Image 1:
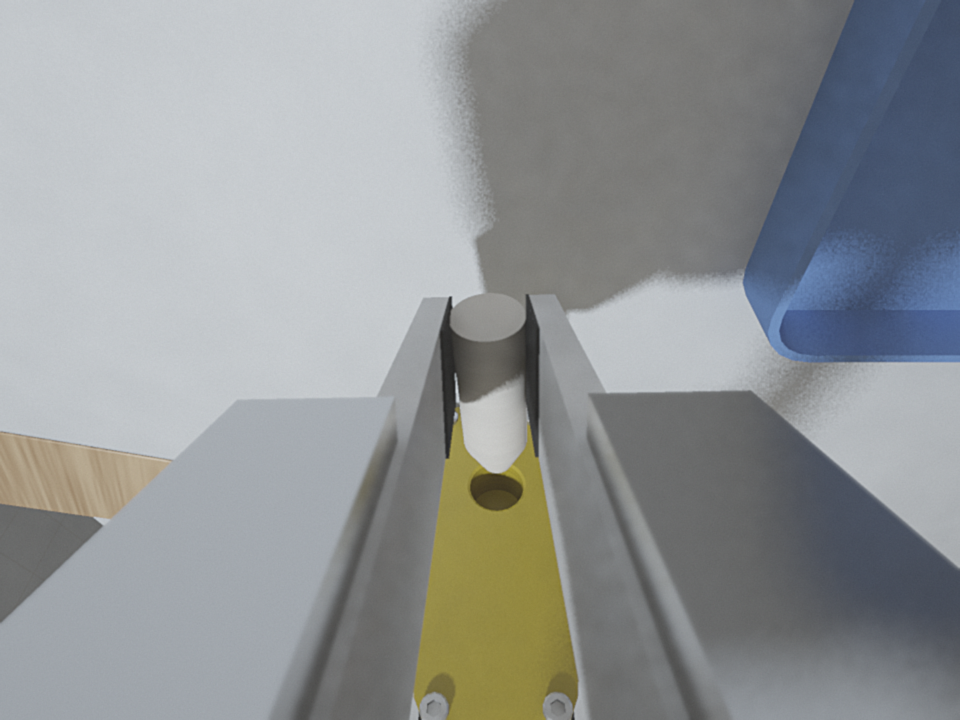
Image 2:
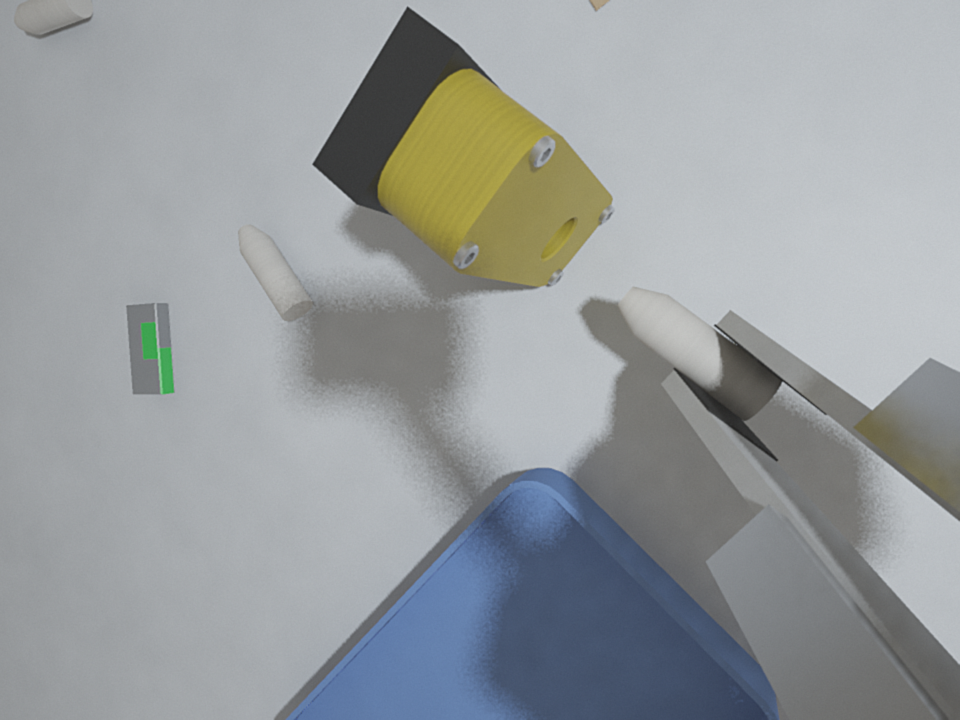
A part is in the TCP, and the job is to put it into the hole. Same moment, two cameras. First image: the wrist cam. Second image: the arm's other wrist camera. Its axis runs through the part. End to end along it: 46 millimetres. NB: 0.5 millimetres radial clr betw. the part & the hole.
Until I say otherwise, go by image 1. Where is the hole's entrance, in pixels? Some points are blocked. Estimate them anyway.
(496, 485)
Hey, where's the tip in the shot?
(497, 460)
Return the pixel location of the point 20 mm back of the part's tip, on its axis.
(493, 406)
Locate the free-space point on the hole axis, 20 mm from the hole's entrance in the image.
(496, 445)
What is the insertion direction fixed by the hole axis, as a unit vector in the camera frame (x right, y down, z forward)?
[0.04, 0.70, 0.71]
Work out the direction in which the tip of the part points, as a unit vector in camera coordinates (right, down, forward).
[0.07, 0.73, 0.68]
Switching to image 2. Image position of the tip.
(625, 296)
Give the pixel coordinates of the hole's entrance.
(559, 239)
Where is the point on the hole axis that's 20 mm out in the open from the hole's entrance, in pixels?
(608, 279)
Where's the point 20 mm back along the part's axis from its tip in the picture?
(683, 340)
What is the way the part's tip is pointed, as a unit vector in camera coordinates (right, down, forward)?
[-0.75, -0.63, 0.21]
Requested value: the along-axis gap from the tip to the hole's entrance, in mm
29
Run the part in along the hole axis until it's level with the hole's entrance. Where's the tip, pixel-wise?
(550, 235)
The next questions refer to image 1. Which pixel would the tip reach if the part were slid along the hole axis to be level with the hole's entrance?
(497, 518)
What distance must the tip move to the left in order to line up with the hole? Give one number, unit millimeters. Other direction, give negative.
0
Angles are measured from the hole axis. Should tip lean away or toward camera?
away
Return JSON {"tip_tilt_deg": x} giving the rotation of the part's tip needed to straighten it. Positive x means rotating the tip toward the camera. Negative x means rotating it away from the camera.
{"tip_tilt_deg": -3}
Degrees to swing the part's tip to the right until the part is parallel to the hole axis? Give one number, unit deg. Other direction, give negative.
-2
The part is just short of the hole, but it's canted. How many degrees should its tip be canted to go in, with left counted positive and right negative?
+2°
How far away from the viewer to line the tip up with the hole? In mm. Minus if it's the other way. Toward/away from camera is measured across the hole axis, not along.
11
